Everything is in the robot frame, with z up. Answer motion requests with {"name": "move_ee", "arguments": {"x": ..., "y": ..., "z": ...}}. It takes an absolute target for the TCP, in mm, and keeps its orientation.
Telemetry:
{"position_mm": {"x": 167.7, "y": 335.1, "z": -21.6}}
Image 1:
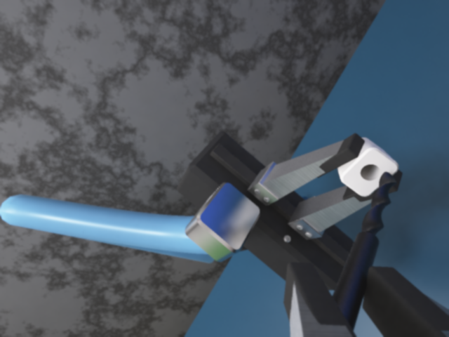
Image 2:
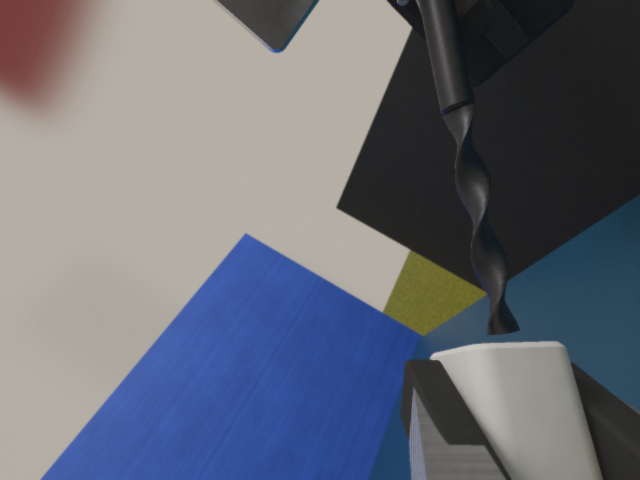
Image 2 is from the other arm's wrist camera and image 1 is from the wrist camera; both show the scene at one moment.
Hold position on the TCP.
{"name": "move_ee", "arguments": {"x": 167.7, "y": 335.1, "z": -21.6}}
